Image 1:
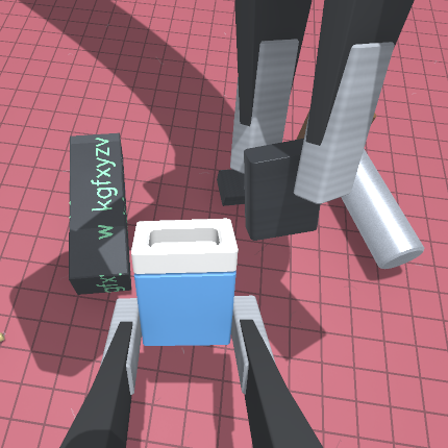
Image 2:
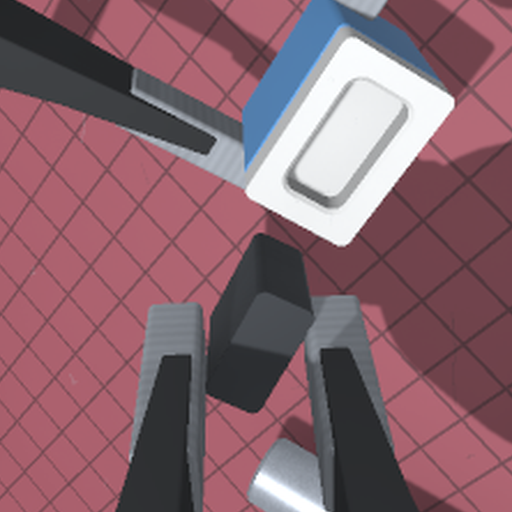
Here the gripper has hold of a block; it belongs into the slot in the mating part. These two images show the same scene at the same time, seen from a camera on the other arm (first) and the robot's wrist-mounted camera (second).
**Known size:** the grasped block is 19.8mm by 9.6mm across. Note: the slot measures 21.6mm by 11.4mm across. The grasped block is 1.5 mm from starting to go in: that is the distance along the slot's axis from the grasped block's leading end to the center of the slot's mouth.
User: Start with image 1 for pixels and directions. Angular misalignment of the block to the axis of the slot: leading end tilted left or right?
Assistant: Right
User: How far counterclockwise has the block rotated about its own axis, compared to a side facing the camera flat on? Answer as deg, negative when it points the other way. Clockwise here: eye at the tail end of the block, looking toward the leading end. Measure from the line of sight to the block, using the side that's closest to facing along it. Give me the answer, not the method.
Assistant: 18
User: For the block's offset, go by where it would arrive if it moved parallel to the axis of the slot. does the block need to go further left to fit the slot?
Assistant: yes
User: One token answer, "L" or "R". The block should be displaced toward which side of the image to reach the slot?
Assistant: L
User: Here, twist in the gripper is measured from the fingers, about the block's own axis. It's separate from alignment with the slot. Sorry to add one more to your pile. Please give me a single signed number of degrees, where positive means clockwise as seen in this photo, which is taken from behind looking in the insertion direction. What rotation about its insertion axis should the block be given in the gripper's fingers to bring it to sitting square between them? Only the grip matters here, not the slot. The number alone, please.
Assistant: -29
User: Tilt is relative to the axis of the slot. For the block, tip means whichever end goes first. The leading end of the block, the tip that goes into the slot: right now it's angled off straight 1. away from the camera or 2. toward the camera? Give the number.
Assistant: 1
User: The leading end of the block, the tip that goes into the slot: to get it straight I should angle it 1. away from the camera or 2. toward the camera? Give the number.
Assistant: 2
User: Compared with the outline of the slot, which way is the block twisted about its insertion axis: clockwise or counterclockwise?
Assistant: It's twisted counterclockwise.
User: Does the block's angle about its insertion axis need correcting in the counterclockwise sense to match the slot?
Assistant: No.
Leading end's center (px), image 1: [280, 227]
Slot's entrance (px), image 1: [183, 235]
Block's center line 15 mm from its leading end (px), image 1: [282, 181]
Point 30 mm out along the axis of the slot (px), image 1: [181, 134]
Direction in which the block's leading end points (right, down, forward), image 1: [0.16, 0.74, 0.66]
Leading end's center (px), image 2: [255, 287]
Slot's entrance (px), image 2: [346, 149]
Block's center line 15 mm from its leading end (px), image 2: [257, 326]
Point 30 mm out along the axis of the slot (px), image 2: [375, 238]
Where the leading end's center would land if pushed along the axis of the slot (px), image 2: [255, 283]
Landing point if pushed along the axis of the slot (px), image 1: [279, 231]
